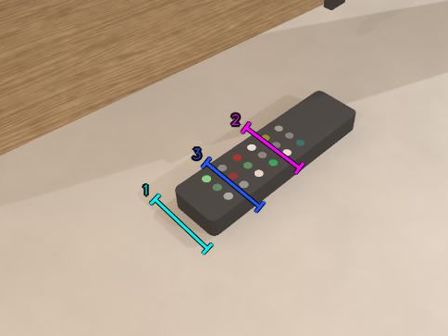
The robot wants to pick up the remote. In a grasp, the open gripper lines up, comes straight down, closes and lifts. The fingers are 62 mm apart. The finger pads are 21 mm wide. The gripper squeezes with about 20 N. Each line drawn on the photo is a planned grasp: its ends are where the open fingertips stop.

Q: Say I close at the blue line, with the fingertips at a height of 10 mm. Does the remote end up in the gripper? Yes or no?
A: Yes
